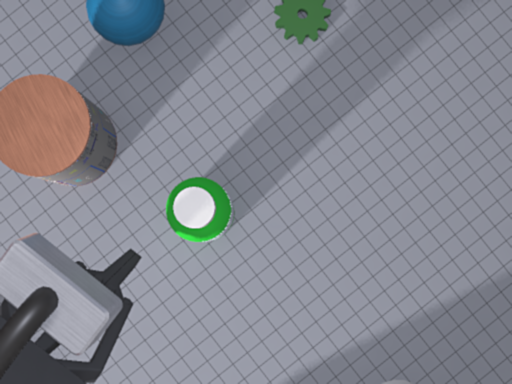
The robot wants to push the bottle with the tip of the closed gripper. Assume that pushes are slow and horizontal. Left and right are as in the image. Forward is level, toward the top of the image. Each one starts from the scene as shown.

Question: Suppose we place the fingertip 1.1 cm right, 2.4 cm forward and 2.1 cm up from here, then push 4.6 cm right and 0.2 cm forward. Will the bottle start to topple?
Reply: Yes.

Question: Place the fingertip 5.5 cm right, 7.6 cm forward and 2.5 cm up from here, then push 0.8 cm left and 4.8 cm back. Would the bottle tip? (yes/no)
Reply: yes

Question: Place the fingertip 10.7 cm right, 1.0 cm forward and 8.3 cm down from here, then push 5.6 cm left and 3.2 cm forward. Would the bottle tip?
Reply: No

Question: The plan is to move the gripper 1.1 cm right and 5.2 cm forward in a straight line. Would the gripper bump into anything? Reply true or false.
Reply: false

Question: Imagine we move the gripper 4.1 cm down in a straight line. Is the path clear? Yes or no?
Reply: Yes

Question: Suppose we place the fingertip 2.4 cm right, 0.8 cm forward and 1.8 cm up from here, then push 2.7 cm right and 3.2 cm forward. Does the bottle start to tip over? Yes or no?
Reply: Yes
